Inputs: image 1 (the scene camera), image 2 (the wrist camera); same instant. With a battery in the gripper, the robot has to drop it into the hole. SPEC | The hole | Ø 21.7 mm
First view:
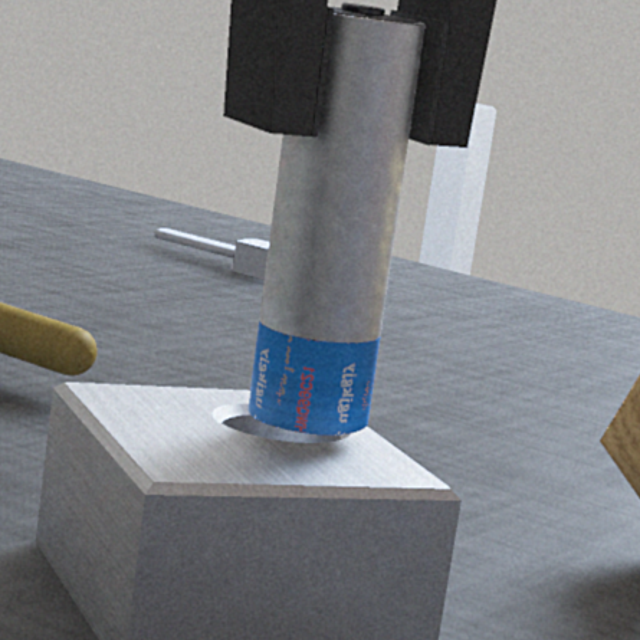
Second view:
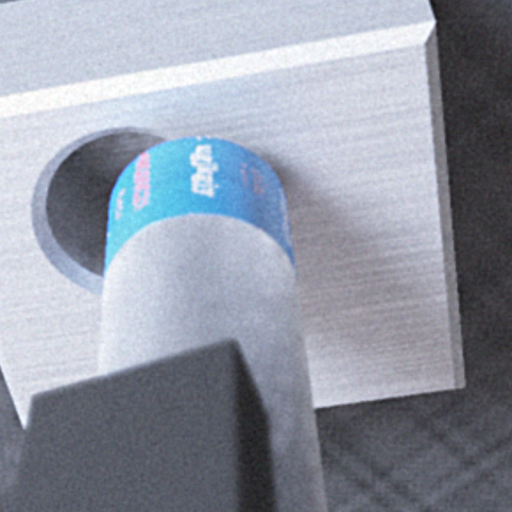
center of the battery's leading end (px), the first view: (307, 418)
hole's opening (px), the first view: (282, 422)
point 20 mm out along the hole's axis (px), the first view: (298, 313)
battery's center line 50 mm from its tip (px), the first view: (346, 133)
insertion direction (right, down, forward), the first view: [-0.16, 0.97, 0.20]
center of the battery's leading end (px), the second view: (198, 213)
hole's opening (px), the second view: (133, 218)
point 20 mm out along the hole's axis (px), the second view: (123, 315)
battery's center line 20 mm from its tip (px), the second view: (201, 315)
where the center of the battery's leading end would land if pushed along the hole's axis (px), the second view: (198, 199)
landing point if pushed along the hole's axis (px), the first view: (305, 436)
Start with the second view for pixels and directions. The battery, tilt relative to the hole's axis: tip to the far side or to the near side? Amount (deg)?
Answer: near side, 0.8°
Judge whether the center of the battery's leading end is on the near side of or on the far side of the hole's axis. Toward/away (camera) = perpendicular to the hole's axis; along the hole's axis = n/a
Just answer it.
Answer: near side
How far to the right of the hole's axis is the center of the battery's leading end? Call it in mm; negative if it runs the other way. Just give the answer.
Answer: 7.8
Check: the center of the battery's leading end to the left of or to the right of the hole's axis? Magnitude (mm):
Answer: right, 7.8 mm
